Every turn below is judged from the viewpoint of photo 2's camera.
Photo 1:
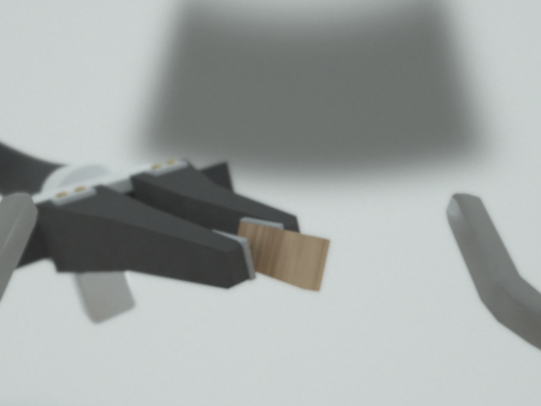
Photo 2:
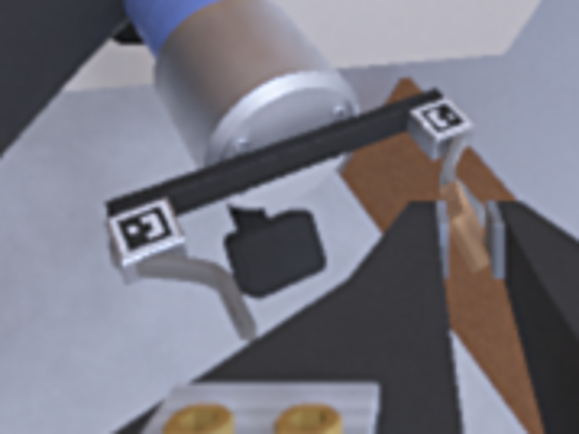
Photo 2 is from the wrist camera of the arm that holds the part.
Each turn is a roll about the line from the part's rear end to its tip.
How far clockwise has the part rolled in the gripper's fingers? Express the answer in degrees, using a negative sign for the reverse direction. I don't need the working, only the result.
-29.8
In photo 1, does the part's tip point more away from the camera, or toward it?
toward
